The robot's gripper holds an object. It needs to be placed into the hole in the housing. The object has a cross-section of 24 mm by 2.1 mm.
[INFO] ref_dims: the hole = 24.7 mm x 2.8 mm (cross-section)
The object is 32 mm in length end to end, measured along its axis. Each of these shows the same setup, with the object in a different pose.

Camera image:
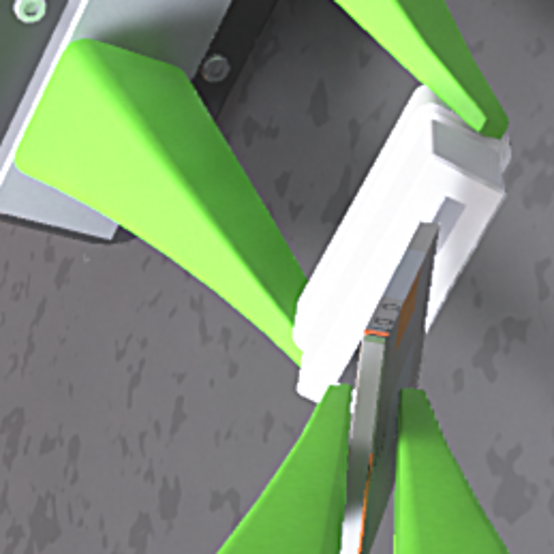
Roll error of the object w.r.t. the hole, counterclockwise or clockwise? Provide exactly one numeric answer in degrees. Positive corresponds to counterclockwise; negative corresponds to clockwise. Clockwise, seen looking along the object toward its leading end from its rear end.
21

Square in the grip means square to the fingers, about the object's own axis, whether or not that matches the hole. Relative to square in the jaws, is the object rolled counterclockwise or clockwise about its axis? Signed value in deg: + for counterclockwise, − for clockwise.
-3

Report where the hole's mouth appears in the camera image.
(399, 295)

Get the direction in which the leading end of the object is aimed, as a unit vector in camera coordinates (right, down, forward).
[0.17, -0.24, 0.95]

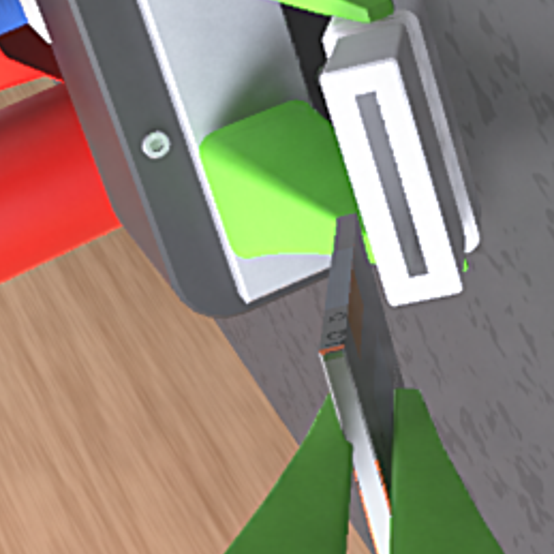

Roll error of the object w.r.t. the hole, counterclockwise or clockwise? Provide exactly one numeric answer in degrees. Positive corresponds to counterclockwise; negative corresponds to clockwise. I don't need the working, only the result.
-1

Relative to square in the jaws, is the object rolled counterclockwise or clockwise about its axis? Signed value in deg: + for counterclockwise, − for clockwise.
18

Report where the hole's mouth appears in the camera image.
(392, 186)

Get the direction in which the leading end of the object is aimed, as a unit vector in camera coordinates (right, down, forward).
[0.02, -0.31, 0.95]

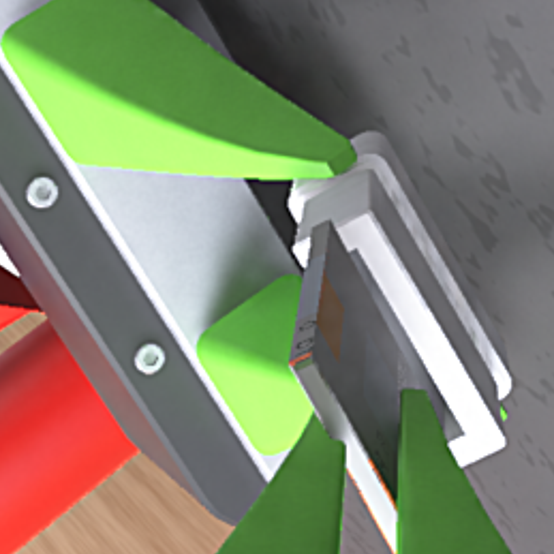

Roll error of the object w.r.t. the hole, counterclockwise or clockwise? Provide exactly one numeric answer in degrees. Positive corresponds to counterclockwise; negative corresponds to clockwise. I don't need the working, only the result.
-2

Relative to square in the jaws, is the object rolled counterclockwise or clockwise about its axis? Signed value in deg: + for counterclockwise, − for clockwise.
30

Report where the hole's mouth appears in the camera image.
(401, 348)

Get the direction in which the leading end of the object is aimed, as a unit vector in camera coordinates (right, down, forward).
[0.02, -0.31, 0.95]

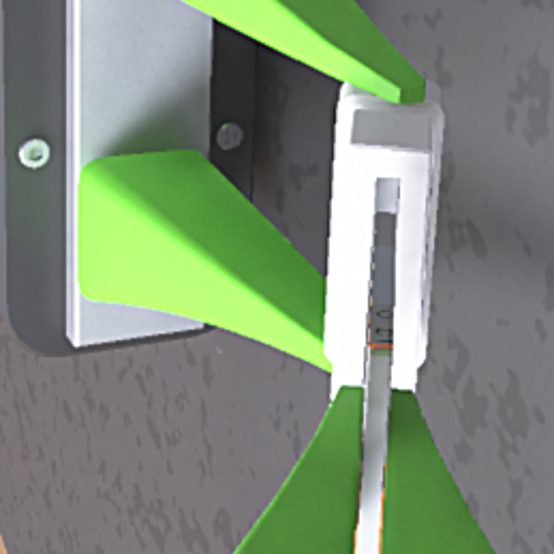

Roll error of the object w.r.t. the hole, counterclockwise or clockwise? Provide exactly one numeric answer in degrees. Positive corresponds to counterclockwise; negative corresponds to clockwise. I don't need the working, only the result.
0

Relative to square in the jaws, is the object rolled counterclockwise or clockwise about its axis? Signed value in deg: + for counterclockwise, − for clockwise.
0

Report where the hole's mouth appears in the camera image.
(380, 283)

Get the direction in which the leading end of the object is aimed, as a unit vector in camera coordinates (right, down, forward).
[0.02, -0.31, 0.95]

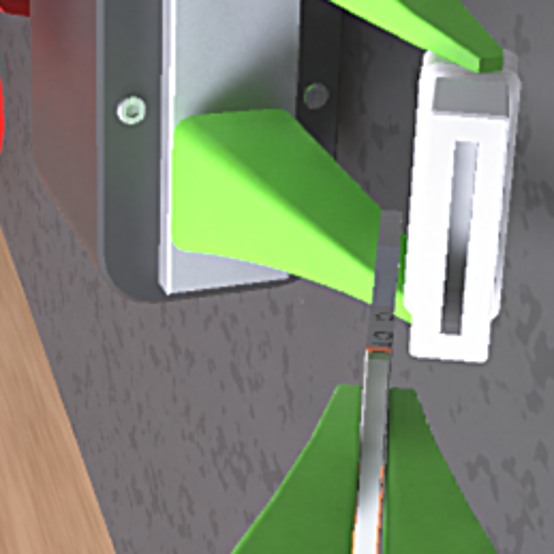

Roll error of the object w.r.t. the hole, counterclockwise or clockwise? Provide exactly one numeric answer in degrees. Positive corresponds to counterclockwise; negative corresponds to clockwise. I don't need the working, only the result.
0

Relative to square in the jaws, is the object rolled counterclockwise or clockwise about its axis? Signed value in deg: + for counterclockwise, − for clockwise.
0

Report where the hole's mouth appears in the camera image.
(458, 240)

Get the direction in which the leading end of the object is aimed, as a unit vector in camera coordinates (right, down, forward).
[0.04, -0.32, 0.95]

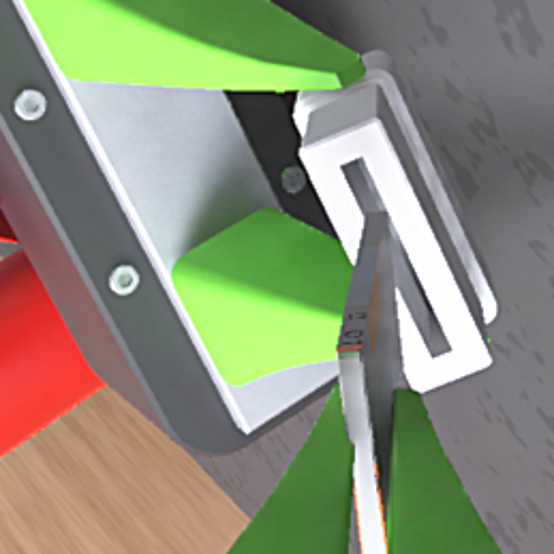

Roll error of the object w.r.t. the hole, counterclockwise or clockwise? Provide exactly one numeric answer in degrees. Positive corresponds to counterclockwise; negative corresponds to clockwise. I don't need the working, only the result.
-17

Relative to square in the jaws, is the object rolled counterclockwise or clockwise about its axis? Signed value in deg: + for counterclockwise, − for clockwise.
10

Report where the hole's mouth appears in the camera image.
(397, 260)

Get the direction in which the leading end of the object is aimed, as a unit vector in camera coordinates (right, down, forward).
[0.07, -0.32, 0.95]

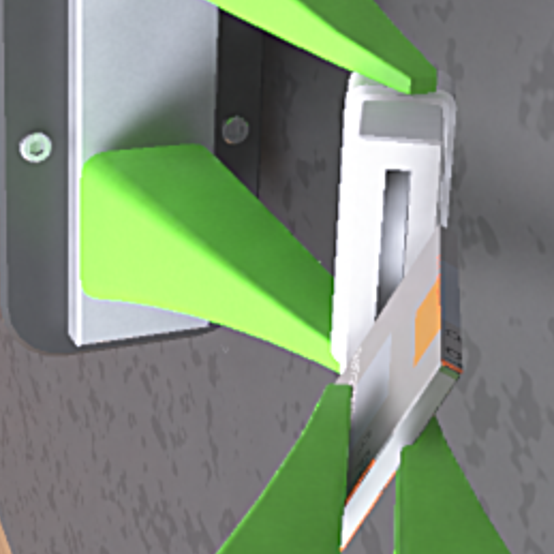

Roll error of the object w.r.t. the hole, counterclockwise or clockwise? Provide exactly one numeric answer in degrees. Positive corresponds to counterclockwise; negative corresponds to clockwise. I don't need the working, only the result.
-27

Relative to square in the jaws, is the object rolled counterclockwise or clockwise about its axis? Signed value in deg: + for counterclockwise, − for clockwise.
-27

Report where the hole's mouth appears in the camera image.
(390, 280)

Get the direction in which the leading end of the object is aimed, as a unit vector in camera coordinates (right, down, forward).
[0.04, -0.31, 0.95]

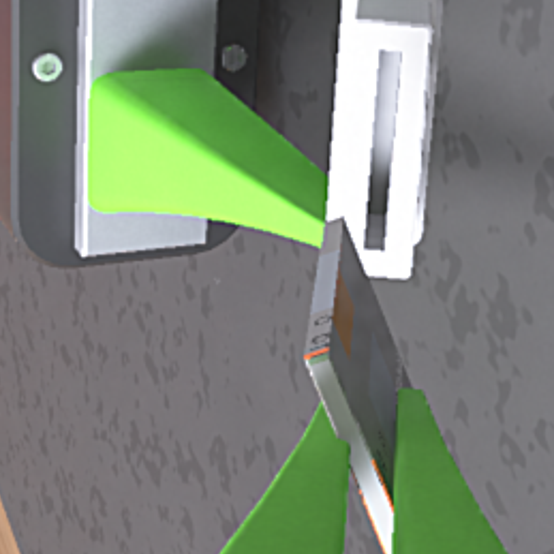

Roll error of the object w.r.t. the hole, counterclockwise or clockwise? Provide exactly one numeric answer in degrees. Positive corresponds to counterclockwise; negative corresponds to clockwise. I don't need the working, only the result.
25

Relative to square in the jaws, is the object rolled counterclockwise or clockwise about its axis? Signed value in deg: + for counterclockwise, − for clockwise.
24

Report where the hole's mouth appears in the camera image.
(382, 152)

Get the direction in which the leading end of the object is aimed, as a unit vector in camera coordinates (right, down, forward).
[0.02, -0.31, 0.95]
